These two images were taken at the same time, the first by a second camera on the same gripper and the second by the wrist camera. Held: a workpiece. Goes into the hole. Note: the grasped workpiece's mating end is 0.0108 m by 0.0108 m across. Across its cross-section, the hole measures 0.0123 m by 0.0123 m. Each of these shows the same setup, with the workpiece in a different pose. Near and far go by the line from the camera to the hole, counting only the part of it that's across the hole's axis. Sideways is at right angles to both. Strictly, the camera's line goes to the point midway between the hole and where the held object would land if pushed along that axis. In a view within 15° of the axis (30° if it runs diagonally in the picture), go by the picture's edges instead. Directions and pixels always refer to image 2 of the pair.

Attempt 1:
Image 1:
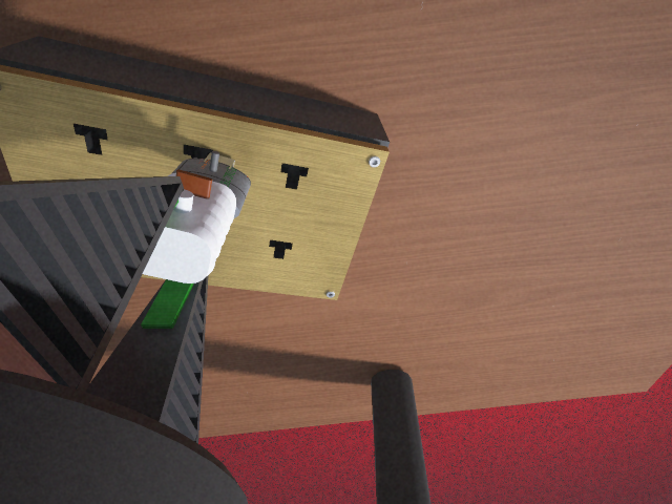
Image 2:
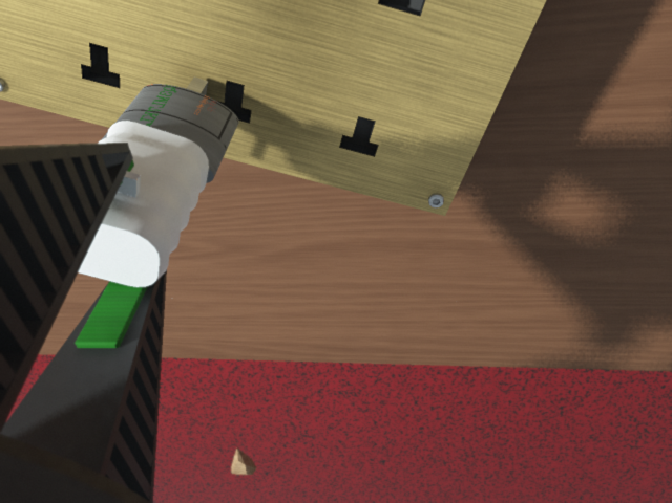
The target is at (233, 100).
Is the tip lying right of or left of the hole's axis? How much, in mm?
Left, 10 mm

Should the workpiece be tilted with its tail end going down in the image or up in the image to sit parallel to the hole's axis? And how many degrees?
Up, 7 deg

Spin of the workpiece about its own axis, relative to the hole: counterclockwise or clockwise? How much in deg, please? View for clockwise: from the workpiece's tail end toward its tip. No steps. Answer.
Clockwise, 5 deg

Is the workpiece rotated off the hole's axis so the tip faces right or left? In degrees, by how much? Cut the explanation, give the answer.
Left, 1 deg
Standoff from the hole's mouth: 2 mm

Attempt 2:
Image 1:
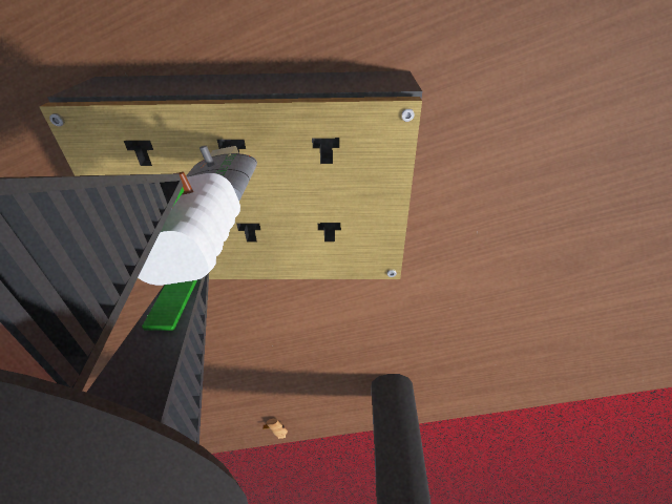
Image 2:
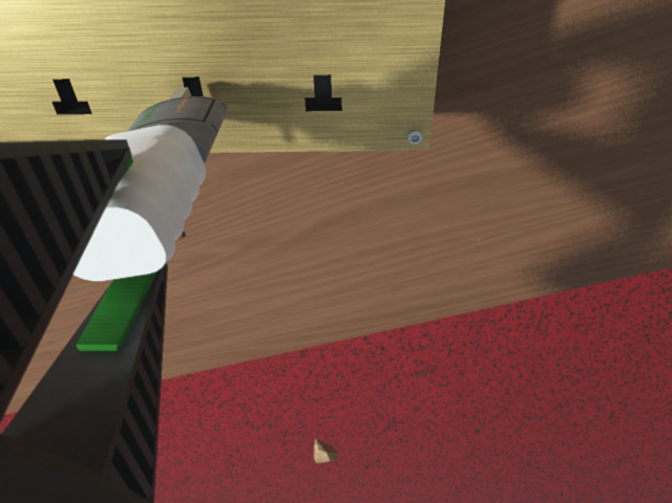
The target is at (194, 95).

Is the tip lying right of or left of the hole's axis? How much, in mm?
0 mm

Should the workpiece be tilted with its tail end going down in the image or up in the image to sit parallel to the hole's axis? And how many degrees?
Up, 1 deg

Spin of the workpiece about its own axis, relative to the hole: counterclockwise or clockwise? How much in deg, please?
Counterclockwise, 11 deg

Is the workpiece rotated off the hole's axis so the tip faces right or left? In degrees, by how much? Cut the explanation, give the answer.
0 deg
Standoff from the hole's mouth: 7 mm

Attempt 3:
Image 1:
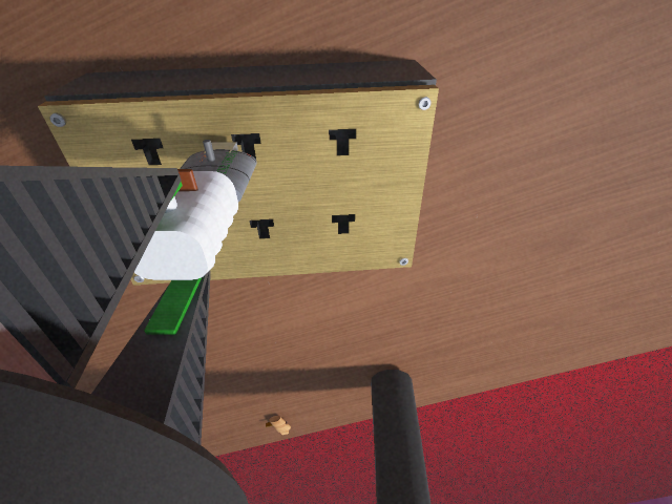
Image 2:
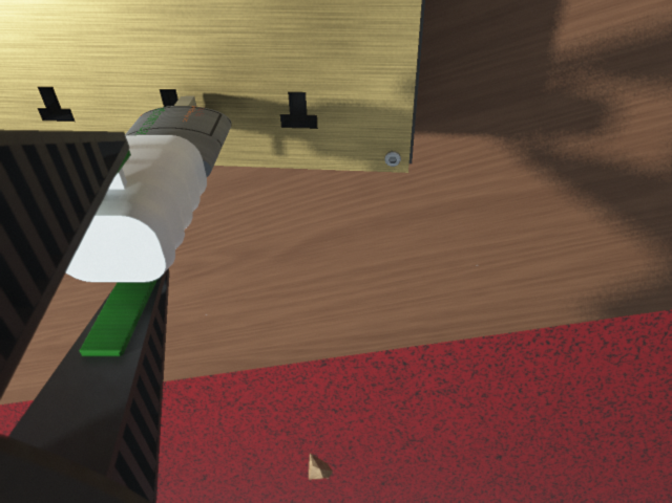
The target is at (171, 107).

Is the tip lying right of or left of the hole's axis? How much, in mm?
Right, 5 mm

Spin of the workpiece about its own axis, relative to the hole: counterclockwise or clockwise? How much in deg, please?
0 deg

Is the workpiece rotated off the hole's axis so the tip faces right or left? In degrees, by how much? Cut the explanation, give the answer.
Left, 4 deg
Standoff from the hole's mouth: 4 mm

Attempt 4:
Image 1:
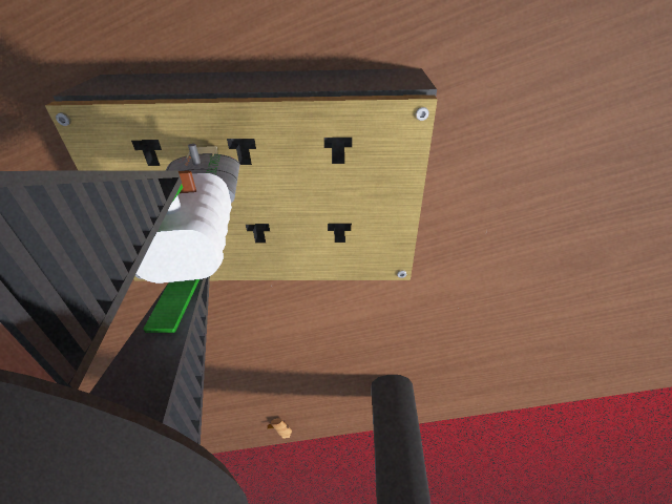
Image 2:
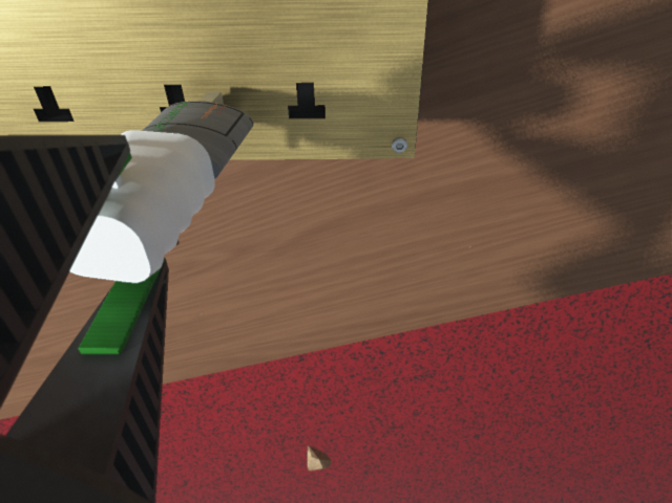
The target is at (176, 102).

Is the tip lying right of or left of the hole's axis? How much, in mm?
Right, 11 mm

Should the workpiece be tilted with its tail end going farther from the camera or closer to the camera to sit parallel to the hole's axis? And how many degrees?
Closer, 7 deg

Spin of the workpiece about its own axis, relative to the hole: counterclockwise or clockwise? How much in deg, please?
Clockwise, 1 deg

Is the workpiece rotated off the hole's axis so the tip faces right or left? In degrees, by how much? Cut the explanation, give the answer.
Right, 7 deg
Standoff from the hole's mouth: 5 mm
